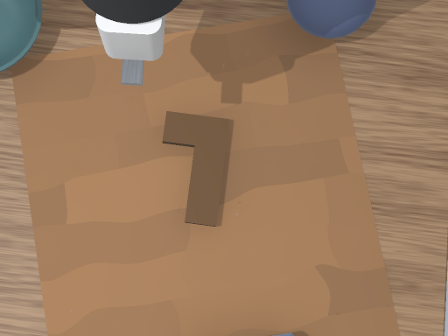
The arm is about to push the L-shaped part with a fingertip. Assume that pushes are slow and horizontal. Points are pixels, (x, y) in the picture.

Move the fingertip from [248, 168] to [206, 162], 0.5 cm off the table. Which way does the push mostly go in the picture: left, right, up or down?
left

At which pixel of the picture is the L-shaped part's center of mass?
[200, 161]

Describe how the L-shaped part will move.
It slides along with almost no turn.
